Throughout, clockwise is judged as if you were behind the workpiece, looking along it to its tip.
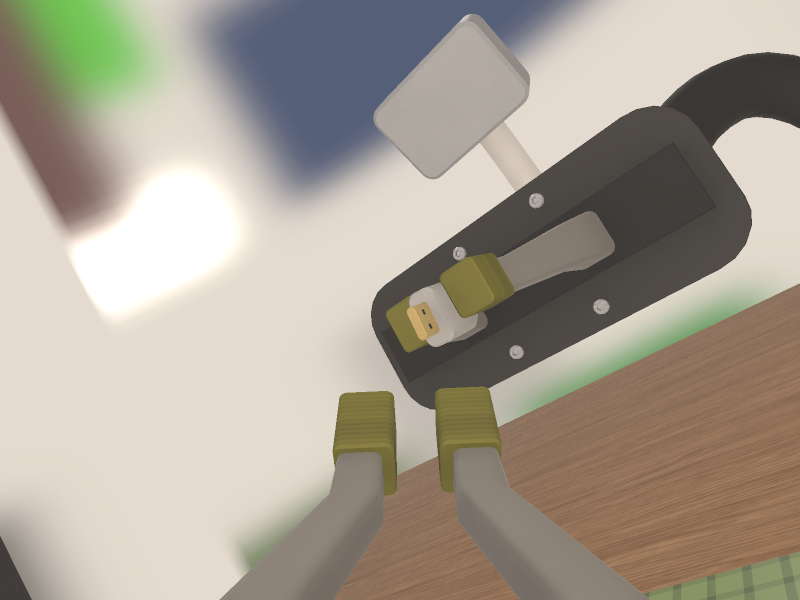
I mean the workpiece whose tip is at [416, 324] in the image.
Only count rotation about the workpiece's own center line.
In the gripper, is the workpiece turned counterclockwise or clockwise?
Counterclockwise
